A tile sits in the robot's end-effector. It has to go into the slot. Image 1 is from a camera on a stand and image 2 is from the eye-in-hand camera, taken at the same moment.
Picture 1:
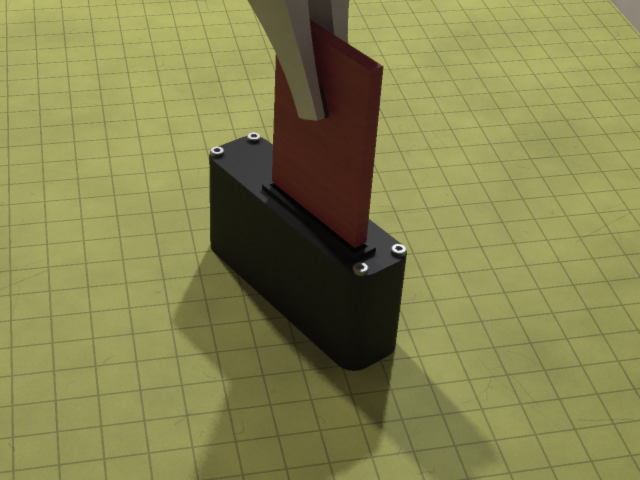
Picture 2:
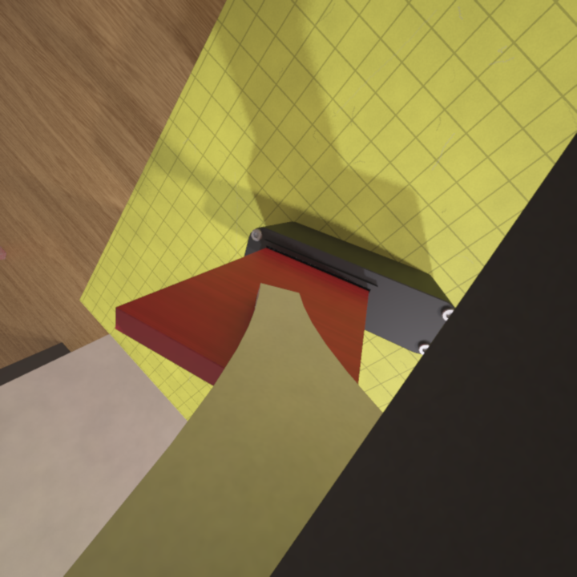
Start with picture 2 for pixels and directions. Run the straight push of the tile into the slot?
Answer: Yes. It's lined up and straight, so slide it straight in.
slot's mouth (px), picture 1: (317, 214)
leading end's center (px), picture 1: (317, 211)
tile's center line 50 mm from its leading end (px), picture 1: (323, 119)
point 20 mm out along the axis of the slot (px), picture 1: (319, 179)
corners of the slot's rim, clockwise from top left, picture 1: (269, 184), (283, 179), (367, 246), (354, 252)
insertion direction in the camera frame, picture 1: [-0.05, 0.79, 0.62]
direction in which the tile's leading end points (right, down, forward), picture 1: [-0.05, 0.79, 0.61]
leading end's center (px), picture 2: (312, 274)
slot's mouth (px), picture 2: (313, 272)
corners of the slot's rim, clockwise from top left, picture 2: (266, 245), (370, 289), (364, 302), (263, 258)
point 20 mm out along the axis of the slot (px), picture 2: (303, 283)
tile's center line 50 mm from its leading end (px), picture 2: (280, 308)
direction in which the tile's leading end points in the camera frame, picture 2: [0.34, -0.30, 0.89]
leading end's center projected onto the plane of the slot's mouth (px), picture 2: (313, 273)
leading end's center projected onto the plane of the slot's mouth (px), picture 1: (317, 214)
